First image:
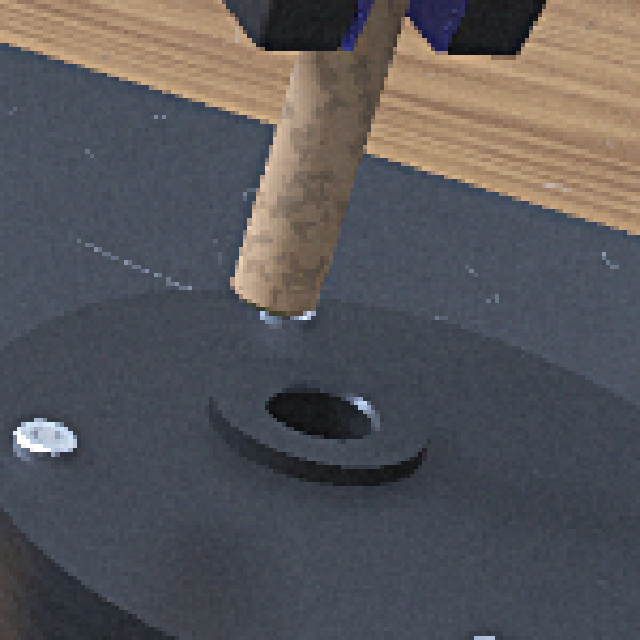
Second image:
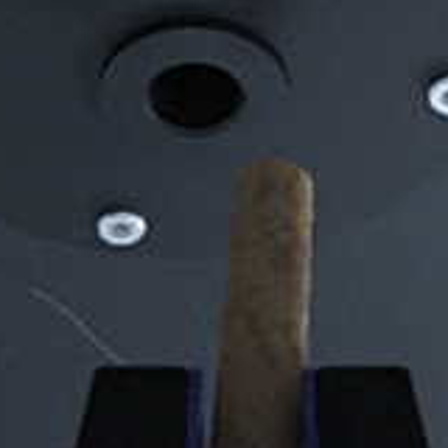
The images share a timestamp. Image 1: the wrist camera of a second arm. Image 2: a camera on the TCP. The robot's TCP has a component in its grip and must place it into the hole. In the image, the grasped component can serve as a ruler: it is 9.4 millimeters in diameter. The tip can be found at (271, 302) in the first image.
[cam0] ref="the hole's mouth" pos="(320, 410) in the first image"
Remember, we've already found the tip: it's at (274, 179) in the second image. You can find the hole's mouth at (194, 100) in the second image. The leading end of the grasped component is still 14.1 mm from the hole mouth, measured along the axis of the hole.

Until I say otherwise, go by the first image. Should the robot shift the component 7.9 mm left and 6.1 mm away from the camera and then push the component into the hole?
Not yet. That move goes the wrong way. Swing the component's rear end 3° left and 4° toward the camera, pivoting on its tip. Move the component 7.9 mm right and 6.1 mm away from the camera. Then slide it straight in.
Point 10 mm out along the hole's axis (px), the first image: (340, 330)
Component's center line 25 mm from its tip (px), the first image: (337, 82)
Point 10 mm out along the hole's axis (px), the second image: (192, 157)
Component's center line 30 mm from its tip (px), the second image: (259, 399)
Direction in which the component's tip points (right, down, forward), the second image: [0.07, -0.62, 0.78]
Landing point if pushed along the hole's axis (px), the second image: (271, 98)
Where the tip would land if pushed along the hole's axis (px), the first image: (245, 417)

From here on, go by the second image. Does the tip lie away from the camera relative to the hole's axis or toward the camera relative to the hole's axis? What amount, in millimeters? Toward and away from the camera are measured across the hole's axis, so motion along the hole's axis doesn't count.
Toward, 0.2 mm
